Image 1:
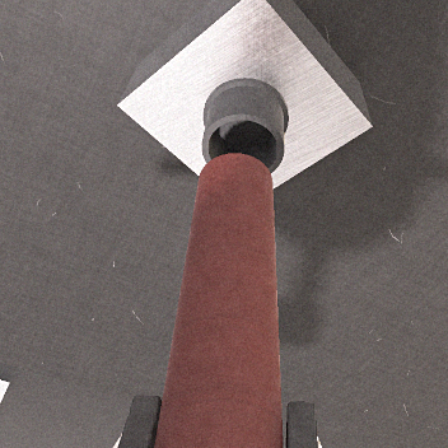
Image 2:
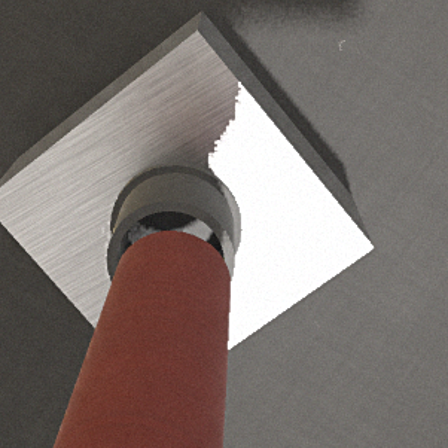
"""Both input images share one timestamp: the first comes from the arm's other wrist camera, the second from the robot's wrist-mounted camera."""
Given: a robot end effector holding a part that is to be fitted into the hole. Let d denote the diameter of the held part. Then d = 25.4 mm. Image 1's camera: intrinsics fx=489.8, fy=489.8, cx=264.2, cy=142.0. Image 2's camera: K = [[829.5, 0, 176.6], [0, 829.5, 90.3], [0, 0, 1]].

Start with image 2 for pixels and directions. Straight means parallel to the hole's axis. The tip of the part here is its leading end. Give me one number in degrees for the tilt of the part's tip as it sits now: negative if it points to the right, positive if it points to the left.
-2°
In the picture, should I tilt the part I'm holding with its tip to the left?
Yes
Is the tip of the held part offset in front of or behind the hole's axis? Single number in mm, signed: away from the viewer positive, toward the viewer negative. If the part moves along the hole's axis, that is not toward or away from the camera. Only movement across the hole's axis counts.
-2.5
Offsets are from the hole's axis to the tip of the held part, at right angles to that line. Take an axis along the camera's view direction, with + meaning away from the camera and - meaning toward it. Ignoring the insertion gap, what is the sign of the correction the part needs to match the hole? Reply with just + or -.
+
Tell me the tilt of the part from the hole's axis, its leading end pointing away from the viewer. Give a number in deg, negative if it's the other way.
-1
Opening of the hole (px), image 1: (242, 149)
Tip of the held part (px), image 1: (235, 183)
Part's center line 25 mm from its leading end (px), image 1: (232, 235)
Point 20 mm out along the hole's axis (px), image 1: (239, 184)
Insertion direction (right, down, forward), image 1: [0.02, -0.57, 0.82]
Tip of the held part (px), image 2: (172, 285)
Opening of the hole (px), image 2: (170, 262)
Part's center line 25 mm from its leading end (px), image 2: (160, 347)
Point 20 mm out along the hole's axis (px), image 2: (164, 301)
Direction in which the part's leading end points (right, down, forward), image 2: [0.09, -0.24, 0.97]
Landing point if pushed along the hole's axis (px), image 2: (177, 253)
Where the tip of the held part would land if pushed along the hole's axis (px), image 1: (238, 154)
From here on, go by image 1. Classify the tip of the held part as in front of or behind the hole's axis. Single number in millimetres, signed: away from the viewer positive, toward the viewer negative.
+2.5
